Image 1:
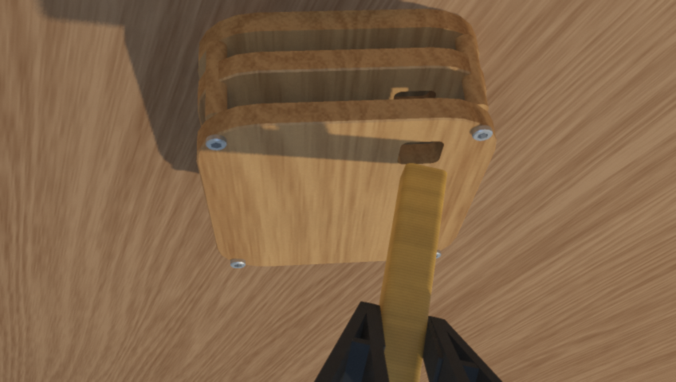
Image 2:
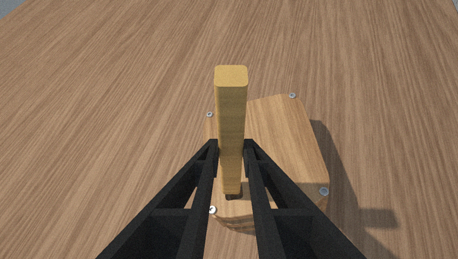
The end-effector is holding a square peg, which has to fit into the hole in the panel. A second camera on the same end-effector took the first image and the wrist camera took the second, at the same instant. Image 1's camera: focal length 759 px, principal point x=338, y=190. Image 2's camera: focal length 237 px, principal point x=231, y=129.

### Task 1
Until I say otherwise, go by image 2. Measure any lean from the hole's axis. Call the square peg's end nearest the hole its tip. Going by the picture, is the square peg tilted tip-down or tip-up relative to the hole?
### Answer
tip-down
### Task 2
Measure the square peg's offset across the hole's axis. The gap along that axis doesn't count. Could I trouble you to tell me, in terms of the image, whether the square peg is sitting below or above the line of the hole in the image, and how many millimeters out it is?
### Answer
Above, 1 mm
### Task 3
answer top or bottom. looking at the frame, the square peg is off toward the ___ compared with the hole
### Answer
top
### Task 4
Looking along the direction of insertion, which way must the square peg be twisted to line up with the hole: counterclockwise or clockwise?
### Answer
counterclockwise
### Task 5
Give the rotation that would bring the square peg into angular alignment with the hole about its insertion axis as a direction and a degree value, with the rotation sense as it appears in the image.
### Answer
anticlockwise 4 deg
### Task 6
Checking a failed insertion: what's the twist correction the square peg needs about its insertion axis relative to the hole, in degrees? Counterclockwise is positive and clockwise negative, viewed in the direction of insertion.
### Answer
4°
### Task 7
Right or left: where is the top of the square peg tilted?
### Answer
right
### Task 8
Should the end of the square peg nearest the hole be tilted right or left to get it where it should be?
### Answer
right
